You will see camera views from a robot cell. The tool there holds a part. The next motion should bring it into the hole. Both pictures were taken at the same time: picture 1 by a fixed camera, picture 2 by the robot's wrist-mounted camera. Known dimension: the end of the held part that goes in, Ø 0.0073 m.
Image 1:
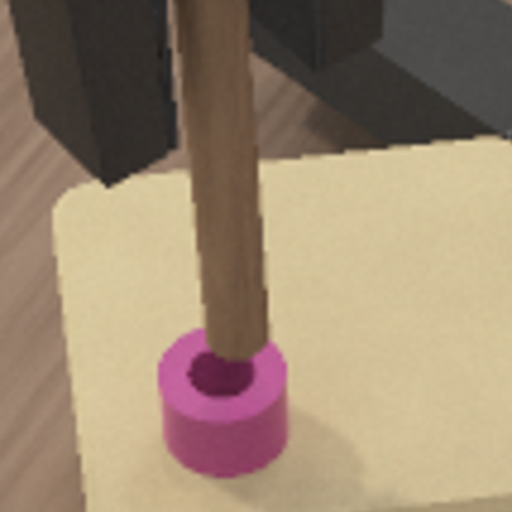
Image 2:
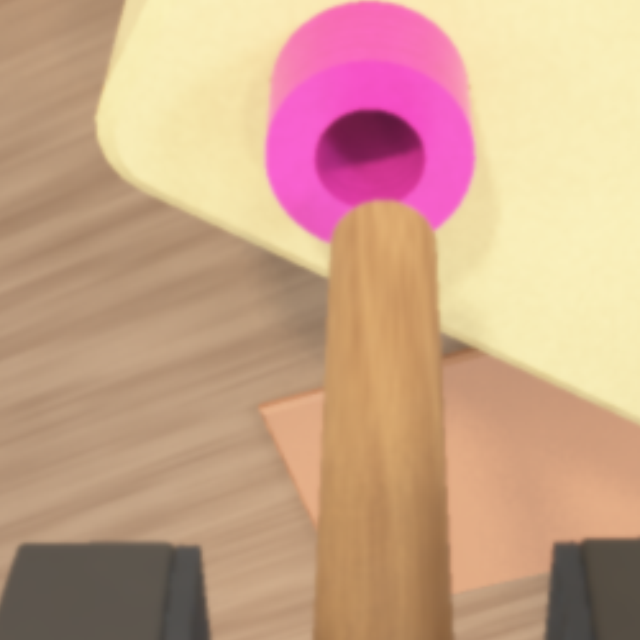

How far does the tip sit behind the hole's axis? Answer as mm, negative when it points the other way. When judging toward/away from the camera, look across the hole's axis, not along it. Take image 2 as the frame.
+2.5

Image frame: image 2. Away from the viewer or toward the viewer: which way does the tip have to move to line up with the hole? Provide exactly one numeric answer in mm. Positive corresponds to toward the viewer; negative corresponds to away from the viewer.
+2.5

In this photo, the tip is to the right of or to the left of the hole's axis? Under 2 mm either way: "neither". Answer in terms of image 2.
neither

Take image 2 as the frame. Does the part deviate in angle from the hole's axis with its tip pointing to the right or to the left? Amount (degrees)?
0.6° right

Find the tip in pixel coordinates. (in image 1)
(237, 335)

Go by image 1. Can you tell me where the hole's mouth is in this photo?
(222, 372)

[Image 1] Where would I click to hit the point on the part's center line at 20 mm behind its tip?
(227, 206)

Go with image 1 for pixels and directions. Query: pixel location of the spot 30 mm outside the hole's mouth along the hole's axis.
(206, 179)

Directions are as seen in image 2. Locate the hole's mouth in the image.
(370, 159)

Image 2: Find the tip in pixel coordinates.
(383, 247)

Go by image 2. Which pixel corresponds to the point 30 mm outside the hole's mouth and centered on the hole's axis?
(371, 419)

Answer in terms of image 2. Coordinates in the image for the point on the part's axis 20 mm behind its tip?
(383, 429)

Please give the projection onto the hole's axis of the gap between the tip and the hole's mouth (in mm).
7.6

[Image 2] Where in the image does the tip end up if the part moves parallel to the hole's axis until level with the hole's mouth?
(382, 191)

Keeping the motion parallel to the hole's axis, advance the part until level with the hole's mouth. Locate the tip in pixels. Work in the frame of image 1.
(241, 381)

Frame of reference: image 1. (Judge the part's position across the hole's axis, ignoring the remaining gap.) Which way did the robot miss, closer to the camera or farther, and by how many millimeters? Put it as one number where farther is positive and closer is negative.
-1.6 mm

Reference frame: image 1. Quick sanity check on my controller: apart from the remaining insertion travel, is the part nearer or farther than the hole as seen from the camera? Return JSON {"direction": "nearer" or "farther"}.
{"direction": "nearer"}

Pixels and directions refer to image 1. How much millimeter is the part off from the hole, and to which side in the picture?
2.1 mm to the right

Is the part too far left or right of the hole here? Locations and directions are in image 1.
right
